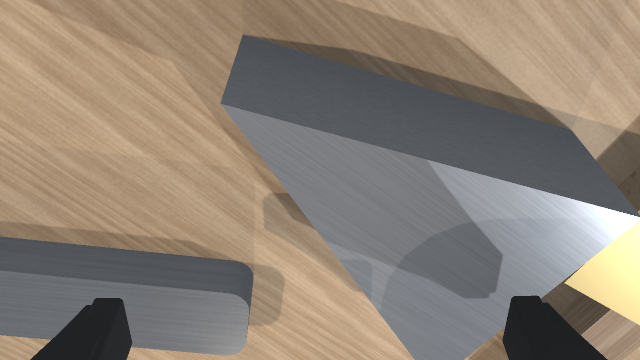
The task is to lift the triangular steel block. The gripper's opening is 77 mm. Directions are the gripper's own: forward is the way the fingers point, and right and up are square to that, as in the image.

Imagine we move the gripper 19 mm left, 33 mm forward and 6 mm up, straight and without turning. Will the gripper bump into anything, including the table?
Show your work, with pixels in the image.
Path of the gripper's tip: (317, 319) to (239, 204)
Height above the table: 47 mm to 14 mm
After 10 mm, a finger hits the triangular steel block at (472, 306).
Answer: Yes

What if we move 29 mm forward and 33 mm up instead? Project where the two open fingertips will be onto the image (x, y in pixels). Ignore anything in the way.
(139, 114) and (493, 112)

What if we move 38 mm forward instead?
(167, 214) and (466, 212)

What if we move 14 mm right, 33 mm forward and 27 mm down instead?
(228, 308) and (511, 306)
